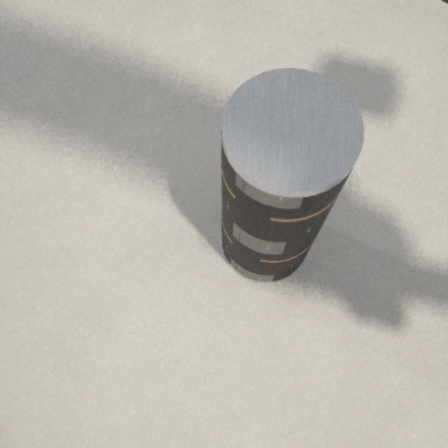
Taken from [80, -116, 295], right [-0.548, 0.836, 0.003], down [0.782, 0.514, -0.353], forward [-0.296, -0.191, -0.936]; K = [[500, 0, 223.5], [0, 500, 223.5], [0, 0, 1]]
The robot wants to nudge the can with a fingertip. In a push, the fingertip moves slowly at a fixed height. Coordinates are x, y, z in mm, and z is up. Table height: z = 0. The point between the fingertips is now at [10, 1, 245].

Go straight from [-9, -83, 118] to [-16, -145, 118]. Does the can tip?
Yes
